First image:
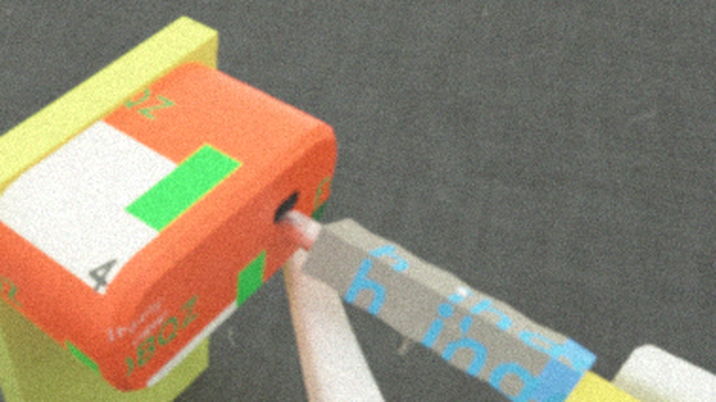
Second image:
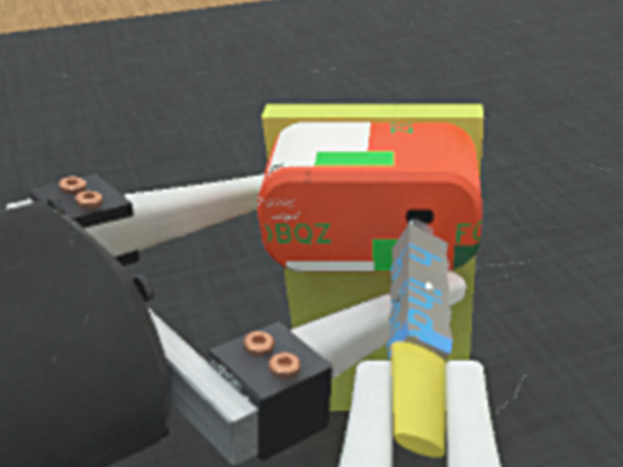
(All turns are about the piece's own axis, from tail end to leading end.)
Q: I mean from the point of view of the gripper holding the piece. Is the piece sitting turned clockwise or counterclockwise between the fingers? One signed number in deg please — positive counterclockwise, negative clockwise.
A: -31

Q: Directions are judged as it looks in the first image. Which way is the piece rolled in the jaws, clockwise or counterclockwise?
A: clockwise

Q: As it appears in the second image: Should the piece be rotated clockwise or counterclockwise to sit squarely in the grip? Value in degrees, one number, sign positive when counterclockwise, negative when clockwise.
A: 31

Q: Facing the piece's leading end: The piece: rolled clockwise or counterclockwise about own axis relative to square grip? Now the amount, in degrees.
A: counterclockwise, 31 degrees
